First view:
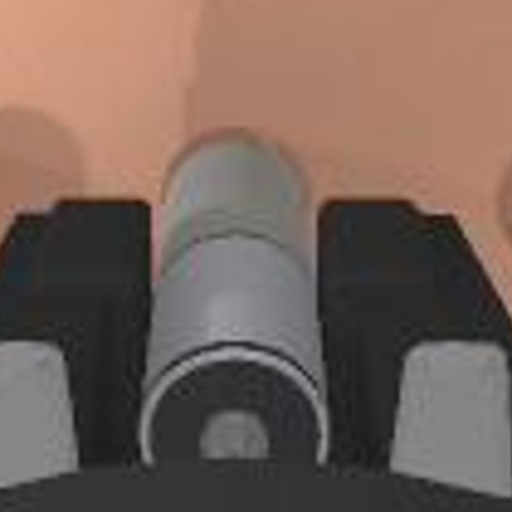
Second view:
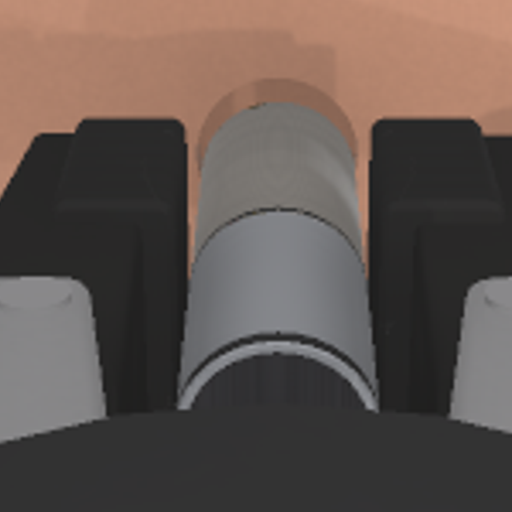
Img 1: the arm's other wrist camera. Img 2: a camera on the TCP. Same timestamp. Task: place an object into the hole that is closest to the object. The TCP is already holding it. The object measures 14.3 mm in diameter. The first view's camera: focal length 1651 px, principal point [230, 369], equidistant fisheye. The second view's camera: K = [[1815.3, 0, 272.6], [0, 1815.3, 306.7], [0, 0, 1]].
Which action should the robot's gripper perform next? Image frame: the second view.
It's lined up and straight, so guide it straight in.
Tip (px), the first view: [234, 206]
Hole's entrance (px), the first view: [236, 196]
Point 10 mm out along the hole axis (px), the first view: [236, 230]
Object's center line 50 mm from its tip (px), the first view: [234, 438]
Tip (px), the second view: [278, 173]
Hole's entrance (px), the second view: [276, 155]
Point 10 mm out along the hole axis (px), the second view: [276, 194]
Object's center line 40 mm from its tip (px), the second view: [277, 369]
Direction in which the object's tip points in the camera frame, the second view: [0.00, -0.43, 0.90]
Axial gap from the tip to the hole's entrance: 4 mm
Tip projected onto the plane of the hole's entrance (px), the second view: [278, 158]
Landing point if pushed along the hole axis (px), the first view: [234, 193]
